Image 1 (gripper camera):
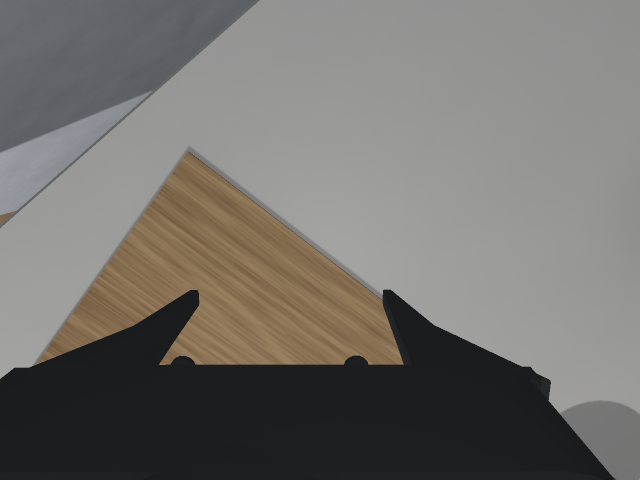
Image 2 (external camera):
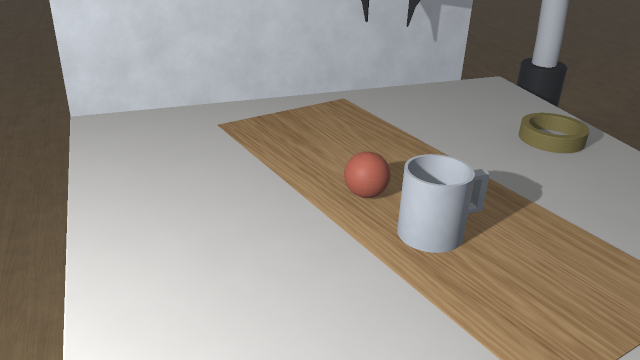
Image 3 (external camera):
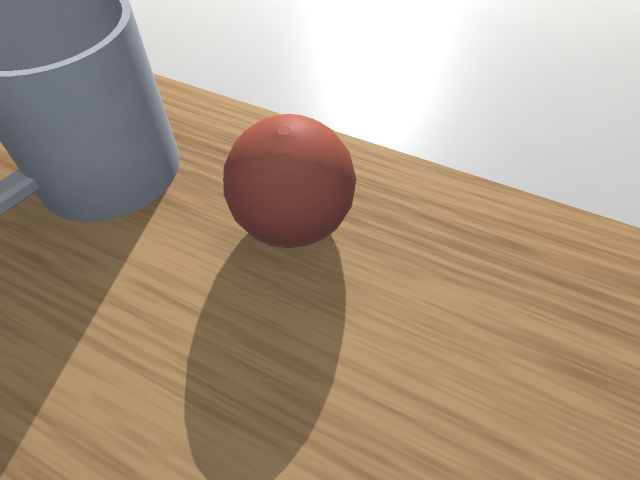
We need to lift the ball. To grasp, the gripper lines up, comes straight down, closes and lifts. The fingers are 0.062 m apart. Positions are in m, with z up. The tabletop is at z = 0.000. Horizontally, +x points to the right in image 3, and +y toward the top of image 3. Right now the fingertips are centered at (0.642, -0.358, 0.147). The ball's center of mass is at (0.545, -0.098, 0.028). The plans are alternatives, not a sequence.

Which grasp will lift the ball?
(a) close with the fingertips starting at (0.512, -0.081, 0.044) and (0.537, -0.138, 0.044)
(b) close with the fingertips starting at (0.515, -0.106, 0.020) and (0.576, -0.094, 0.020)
(b)

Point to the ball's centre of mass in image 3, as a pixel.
(289, 182)
